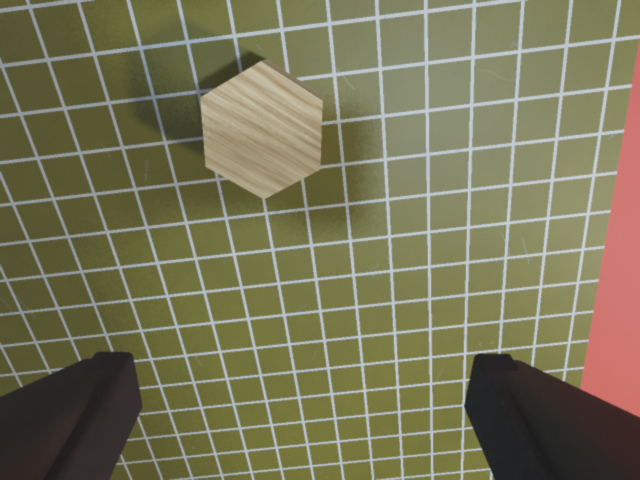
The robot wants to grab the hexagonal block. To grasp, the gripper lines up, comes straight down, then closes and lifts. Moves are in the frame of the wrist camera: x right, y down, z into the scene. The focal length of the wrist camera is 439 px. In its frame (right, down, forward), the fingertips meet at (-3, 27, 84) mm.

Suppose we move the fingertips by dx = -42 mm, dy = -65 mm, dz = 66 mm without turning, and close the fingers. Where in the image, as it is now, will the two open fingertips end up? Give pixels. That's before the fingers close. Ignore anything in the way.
(96, 125) and (281, 129)

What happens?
A finger hits the hexagonal block on the way in.
